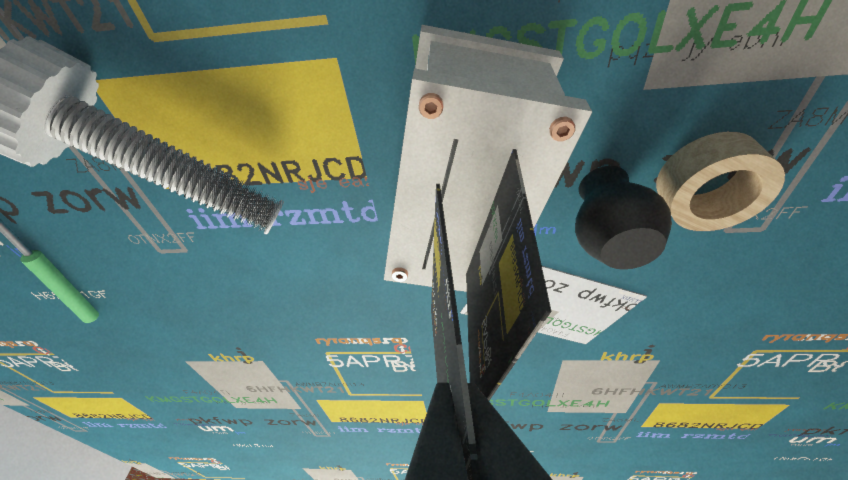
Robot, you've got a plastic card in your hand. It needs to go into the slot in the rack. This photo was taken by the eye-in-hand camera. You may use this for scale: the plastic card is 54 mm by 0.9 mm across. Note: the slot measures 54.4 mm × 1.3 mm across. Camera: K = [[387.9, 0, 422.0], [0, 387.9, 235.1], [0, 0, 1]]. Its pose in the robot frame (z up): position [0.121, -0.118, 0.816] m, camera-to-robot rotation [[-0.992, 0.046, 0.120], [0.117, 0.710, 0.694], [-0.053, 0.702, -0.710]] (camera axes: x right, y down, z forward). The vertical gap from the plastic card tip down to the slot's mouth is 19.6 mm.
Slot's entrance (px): (437, 214)
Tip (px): (434, 258)
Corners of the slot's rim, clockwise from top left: (453, 141), (457, 142), (425, 268), (422, 267)
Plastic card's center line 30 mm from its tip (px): (445, 362)
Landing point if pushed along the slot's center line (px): (436, 211)
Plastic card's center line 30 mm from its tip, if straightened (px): (430, 359)
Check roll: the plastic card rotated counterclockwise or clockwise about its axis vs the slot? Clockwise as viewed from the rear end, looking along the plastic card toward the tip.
Counterclockwise
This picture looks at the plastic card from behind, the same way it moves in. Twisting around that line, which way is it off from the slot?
Counterclockwise.
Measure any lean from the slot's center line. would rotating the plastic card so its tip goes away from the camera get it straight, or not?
yes
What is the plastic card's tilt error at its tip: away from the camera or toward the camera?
The tip is off by 3° toward the camera.
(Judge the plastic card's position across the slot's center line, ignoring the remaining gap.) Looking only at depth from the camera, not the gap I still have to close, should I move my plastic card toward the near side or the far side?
Toward the far side.
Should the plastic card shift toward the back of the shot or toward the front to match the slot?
Toward the back
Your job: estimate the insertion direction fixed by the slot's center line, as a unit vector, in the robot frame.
[0.00, 0.00, -1.00]
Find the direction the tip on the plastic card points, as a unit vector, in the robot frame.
[0.11, -0.07, -0.99]
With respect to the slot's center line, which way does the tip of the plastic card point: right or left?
Left
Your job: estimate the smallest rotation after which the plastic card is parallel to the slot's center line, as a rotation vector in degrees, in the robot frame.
[4, 6, 0]
